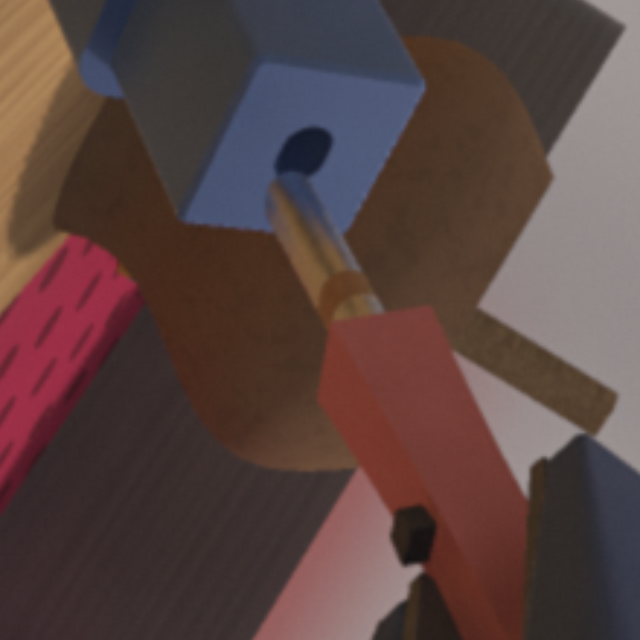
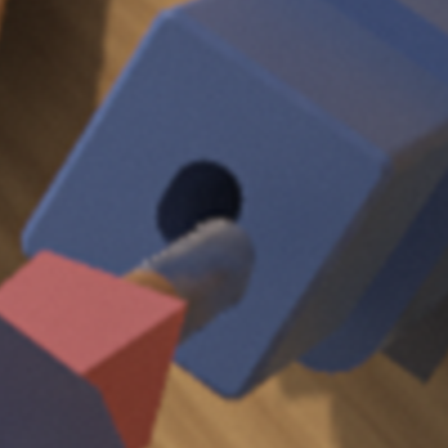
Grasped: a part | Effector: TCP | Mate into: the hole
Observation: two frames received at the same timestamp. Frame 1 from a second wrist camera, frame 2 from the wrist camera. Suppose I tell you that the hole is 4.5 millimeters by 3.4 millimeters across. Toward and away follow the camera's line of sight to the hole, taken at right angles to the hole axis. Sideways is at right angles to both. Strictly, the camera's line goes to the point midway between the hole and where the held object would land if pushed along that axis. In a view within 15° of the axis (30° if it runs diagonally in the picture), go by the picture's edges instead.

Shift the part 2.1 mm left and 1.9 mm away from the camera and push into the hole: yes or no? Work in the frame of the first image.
No. That move goes the wrong way. Tilt the part's tail end 2 deg left and 2 deg away from the camera, pivoting on its tip. Turn it 17 deg clockwise, as seen from its tail end. Move the part 2.1 mm right and 1.9 mm away from the camera. Then guide it straight in.
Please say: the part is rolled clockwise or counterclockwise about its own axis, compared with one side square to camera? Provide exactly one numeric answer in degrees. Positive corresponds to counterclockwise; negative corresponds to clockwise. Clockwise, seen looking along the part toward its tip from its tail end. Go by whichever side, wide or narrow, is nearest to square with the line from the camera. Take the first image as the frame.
-28
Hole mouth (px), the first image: (303, 154)
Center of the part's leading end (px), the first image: (286, 196)
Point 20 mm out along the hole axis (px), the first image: (421, 386)
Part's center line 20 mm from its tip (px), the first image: (414, 426)
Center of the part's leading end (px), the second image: (221, 263)
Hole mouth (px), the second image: (199, 208)
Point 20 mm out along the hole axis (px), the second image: (30, 300)
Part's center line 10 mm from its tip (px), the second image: (134, 322)
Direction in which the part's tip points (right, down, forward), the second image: [0.45, -0.23, 0.86]
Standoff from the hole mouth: 4.2 mm
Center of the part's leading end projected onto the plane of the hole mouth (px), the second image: (252, 245)
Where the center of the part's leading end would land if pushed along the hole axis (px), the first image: (263, 149)
